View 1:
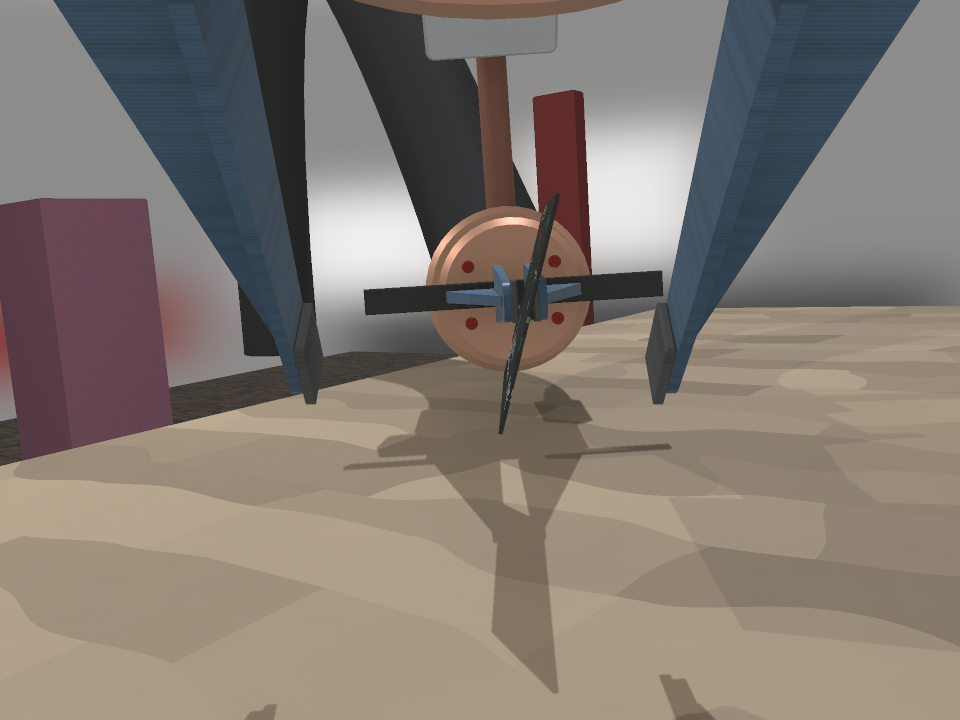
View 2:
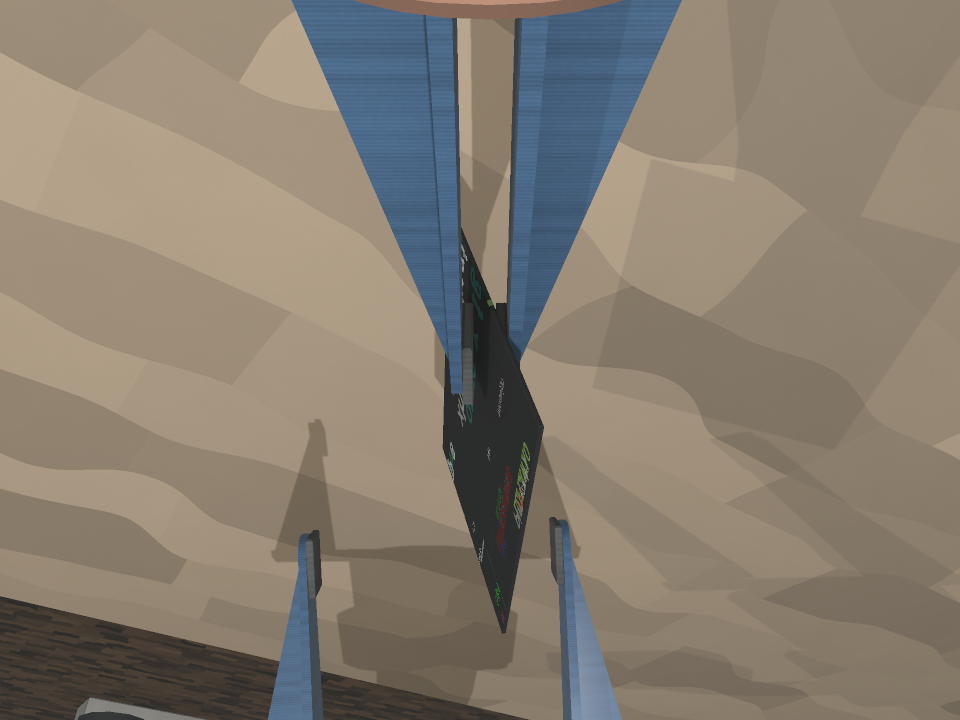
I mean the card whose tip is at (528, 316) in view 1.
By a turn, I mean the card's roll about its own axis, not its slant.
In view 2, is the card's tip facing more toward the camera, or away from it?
Away
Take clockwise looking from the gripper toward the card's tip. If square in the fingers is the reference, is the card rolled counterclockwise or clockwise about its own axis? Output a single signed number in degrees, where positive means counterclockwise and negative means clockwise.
16.7
